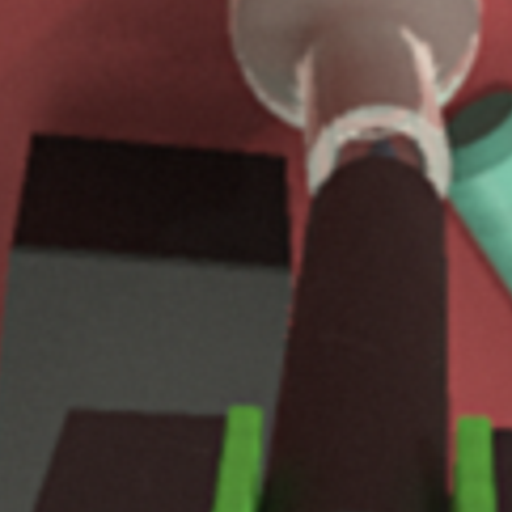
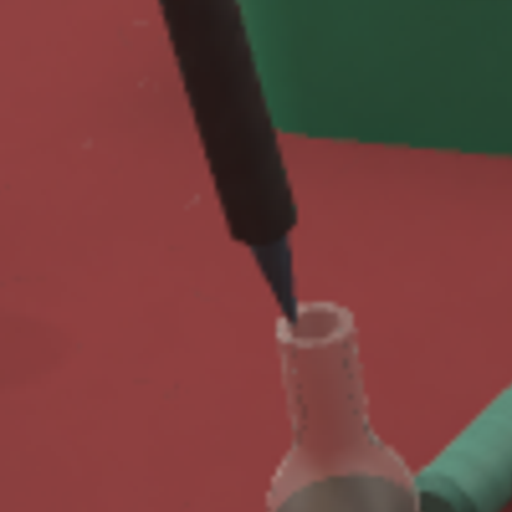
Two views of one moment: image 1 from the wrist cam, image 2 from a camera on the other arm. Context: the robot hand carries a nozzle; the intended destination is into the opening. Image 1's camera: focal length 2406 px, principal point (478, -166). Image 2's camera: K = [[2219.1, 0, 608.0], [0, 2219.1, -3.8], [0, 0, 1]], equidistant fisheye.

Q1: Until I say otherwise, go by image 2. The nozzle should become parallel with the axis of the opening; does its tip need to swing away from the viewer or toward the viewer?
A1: Toward
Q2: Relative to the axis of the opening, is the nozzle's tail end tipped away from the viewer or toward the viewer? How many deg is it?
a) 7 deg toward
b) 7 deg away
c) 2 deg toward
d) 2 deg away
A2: a
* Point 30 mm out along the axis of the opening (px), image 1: (413, 394)
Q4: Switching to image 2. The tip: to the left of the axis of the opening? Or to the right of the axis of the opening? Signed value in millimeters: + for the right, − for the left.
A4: -2.6
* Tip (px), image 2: (293, 321)
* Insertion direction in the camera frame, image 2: [0.06, 0.89, 0.44]
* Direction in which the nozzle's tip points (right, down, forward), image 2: [0.14, 0.82, 0.56]
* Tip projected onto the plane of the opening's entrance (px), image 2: (295, 330)
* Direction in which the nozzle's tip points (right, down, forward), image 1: [-0.02, -0.16, 0.99]
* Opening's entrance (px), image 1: (379, 172)
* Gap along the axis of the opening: 1.3 mm
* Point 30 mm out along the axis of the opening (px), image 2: (283, 118)
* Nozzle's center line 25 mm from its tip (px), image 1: (373, 269)
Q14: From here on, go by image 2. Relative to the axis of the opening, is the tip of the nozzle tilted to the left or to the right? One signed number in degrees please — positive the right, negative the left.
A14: 6
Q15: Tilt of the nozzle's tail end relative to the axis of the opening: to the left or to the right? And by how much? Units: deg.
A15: 6 deg left
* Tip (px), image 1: (382, 144)
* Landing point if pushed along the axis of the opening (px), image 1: (381, 136)
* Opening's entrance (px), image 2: (314, 324)
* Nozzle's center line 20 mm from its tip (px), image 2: (256, 200)
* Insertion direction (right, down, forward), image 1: [-0.10, -0.29, 0.95]
